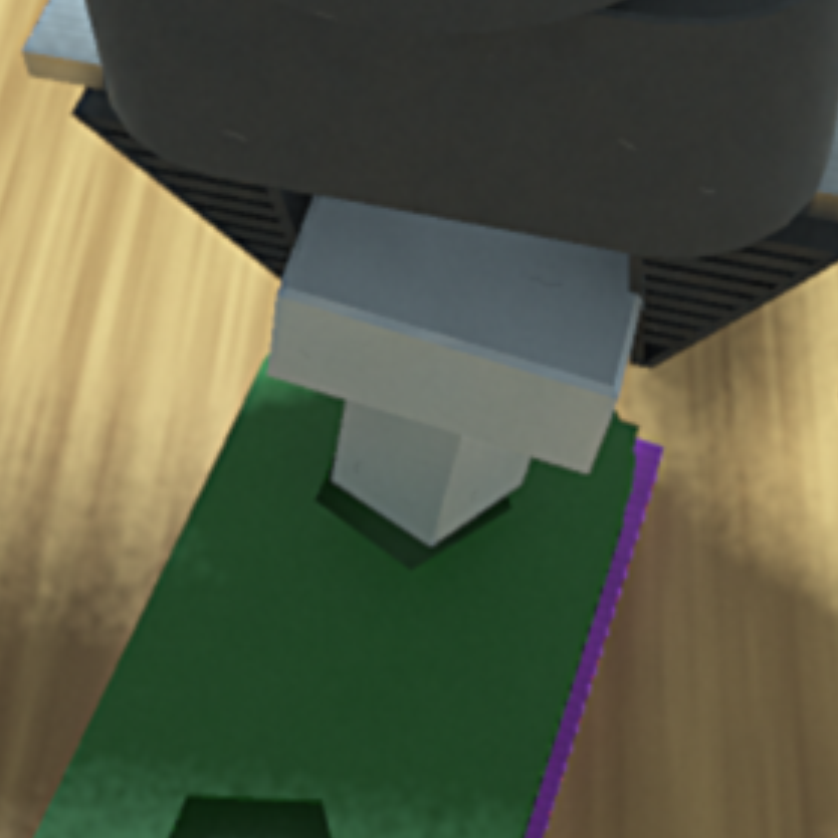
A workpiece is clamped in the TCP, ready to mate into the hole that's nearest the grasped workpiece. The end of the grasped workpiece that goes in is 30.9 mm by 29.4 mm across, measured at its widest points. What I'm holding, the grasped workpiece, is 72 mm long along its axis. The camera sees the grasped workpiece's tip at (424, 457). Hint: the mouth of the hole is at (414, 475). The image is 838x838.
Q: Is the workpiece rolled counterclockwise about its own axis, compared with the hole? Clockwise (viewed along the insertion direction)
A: yes
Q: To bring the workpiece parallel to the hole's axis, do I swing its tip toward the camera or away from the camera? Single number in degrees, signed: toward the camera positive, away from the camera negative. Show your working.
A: Tip at (424, 457)
50 mm back along its center line: (467, 293)
If it were straight, that would be at (436, 283)
The difference has a component of 6.3 px toward the camera
At about 5.77 px/mm, that's 6.3 / 5.77 = 1.1 mm
Its tail end leans asin(1.1 / 50) = 1° that way, so its tip points away from the camera
Answer: 1
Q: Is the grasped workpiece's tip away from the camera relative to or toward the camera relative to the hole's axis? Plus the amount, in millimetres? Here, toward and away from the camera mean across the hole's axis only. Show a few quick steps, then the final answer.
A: Tip at (424, 457), hole at (414, 475)
Gap along the axis ≈ 5.4 mm
Pushed straight in, it lands at (423, 473)
Its miss has a component of 3.1 px away from the camera
Scale that way ≈ 5.37 px/mm
Offset = 3.1 / 5.37 = 0.6 mm
Answer: away, 0.6 mm
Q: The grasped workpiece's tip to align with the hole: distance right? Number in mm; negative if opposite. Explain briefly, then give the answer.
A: Tip at (424, 457), hole at (414, 475)
Gap along the axis ≈ 5.4 mm
Pushed straight in, it lands at (423, 473)
Its miss has a component of 9.6 px right
Scale that way ≈ 6.03 px/mm
Offset = 9.6 / 6.03 = 1.6 mm
Answer: -1.6
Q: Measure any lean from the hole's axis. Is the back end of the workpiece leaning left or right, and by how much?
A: Right, 5°
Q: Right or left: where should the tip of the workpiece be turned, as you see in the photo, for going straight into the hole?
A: right
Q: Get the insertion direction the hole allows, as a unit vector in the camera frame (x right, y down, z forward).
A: [-0.02, 0.64, 0.77]
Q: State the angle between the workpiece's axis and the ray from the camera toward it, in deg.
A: 29°
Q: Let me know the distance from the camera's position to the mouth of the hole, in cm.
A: 32.2 cm
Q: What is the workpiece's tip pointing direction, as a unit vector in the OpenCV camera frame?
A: [-0.11, 0.61, 0.78]
